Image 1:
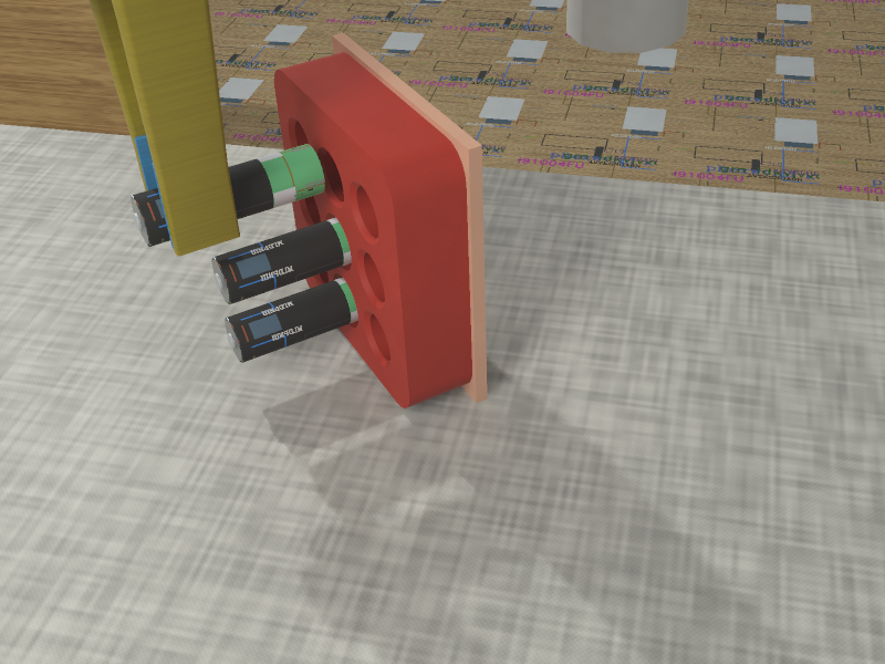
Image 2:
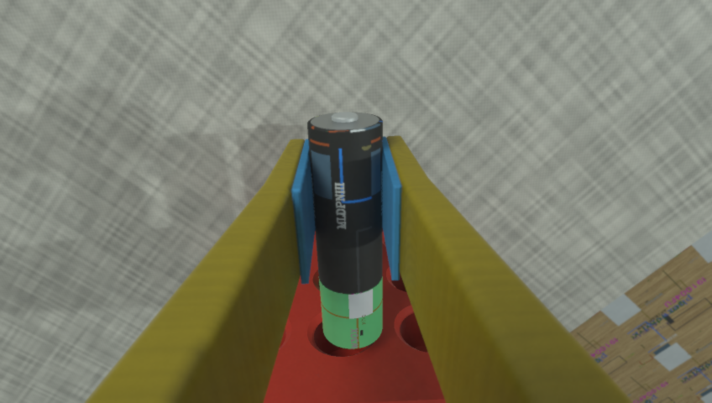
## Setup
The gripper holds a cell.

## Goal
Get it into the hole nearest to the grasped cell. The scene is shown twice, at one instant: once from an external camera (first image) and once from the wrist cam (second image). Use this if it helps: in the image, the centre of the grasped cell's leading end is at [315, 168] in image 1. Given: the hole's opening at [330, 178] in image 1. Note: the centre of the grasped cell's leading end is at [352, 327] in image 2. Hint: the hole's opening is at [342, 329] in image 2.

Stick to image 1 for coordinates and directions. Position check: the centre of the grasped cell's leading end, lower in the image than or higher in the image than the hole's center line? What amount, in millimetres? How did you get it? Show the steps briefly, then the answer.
Tip at [315, 168], hole at [330, 178]
Gap along the axis ≈ 4.1 mm
Pushed straight in, it lands at [325, 165]
Its miss has a component of 13.7 px up in the image
Scale that way ≈ 2.8 px/mm
Offset = 13.7 / 2.8 = 4.9 mm
Answer: higher, 4.9 mm

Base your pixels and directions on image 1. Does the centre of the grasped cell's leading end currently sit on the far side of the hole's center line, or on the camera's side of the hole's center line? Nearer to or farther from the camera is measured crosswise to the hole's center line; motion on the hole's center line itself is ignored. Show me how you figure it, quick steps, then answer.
Image 1: tip at [315, 168], hole at [330, 178]
Image 2: tip at [352, 327], hole at [342, 329]
Let g be the gap along the axis, d the offset away from image 1's camera, and s the offset downward in image 1
s ≈ -4.9 mm
In image 1 it looks 4.1 mm out along the axis: 0.95 g + 0.3 d = 4.1
In image 2 it looks 3.0 mm across the axis (right is positive): 0.87 d - 0.49 s = 3.0
Solving: g = 4.1 mm, d = 0.7 mm
Answer: far side
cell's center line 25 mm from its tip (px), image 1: [250, 188]
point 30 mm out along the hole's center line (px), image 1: [252, 202]
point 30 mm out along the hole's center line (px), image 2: [338, 250]
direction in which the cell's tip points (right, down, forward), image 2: [0.03, 0.90, 0.43]
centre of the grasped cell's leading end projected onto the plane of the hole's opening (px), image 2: [353, 337]
